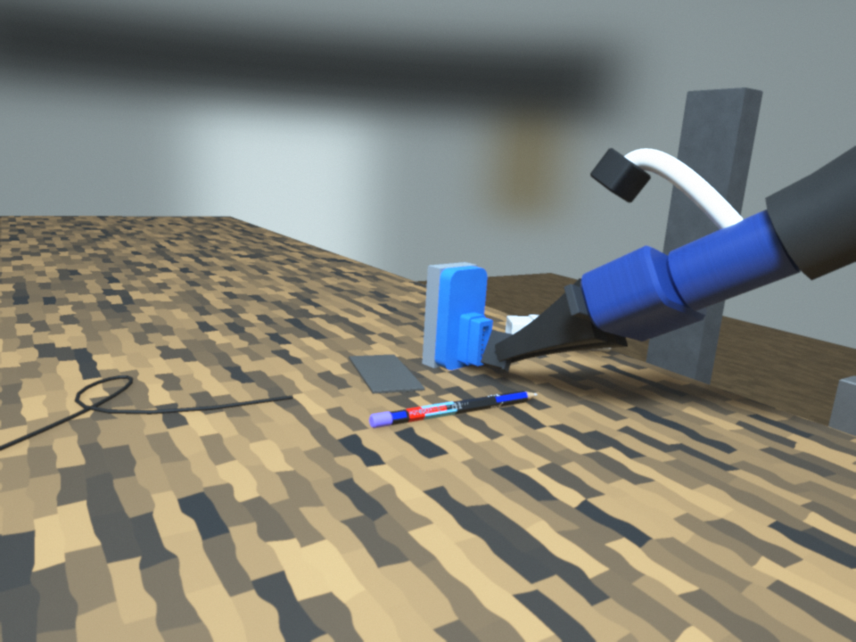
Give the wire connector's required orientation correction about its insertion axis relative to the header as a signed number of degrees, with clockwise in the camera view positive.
-30°
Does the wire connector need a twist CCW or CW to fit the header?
It needs a 30° twist CCW.
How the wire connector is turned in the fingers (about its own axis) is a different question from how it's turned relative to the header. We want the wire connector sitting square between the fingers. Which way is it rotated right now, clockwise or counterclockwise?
Right now it's rotated clockwise, by 13°.
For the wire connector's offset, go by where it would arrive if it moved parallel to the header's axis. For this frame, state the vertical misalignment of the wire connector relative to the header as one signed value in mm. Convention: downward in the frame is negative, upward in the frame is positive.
-2.3 mm
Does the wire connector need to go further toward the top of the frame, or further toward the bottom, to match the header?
Further toward the top
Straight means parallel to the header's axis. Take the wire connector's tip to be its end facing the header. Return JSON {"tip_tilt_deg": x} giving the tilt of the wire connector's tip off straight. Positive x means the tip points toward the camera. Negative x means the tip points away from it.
{"tip_tilt_deg": 6}
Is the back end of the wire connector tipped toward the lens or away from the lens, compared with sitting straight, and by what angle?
Away from the lens, 6°
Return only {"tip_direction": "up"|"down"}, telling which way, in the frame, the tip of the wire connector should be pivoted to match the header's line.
{"tip_direction": "up"}
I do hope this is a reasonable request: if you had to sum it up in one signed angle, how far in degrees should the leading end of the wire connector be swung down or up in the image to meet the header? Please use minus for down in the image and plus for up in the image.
+4°
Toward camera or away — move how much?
3.6 mm away from the camera.
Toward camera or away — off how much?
3.6 mm toward the camera.
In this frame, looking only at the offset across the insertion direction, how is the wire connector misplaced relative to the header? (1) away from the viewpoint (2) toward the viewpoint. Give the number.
2
